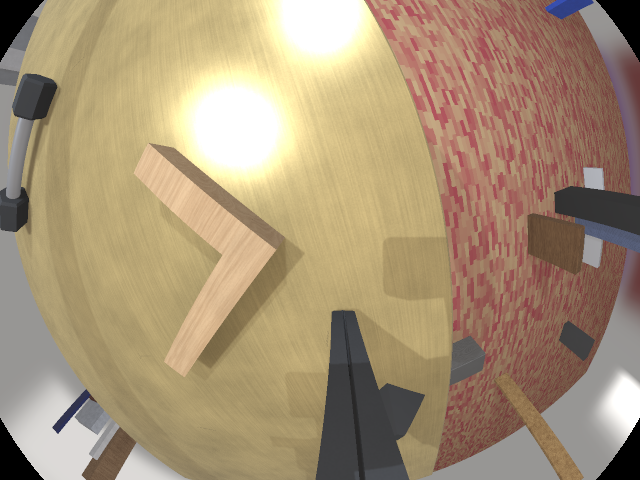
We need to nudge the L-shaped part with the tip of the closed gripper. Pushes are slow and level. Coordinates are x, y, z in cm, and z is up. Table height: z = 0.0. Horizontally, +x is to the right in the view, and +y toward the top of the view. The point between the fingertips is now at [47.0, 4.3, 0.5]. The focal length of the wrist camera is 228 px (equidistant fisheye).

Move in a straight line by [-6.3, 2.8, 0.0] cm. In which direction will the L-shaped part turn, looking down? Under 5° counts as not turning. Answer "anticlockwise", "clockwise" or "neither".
anticlockwise

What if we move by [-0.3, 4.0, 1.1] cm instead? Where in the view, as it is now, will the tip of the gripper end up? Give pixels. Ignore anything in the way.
[341, 244]
